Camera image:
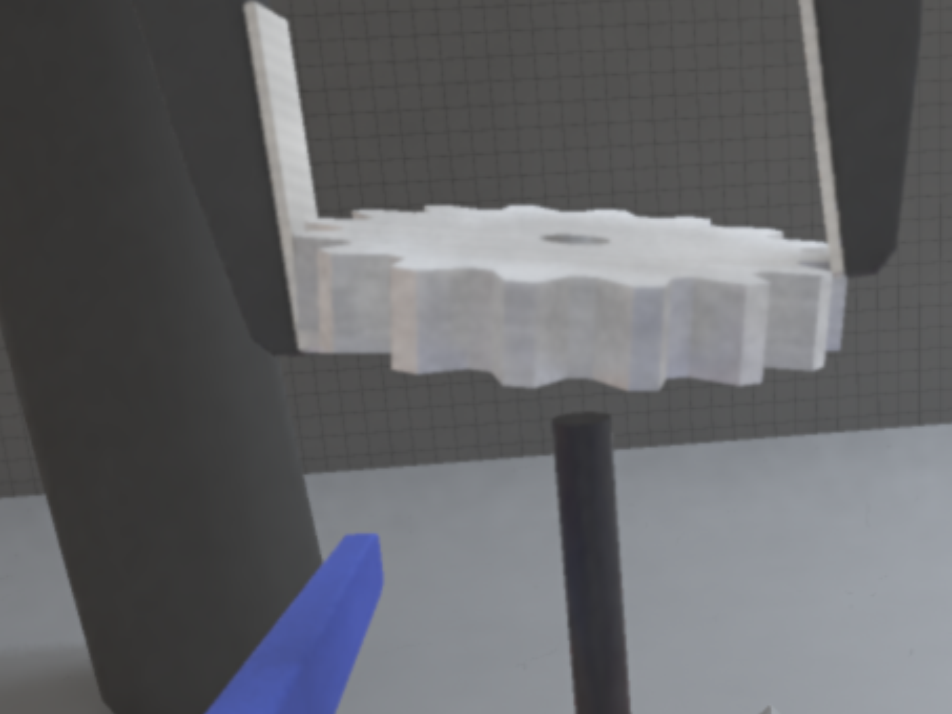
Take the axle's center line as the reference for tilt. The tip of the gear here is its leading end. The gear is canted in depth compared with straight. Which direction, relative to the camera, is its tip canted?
Away from the camera
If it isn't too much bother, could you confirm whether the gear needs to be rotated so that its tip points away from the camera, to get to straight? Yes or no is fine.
No
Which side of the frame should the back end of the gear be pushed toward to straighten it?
Left
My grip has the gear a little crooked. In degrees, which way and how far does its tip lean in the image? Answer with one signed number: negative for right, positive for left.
6°
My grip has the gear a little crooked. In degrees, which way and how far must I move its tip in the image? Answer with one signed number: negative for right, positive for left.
-6°
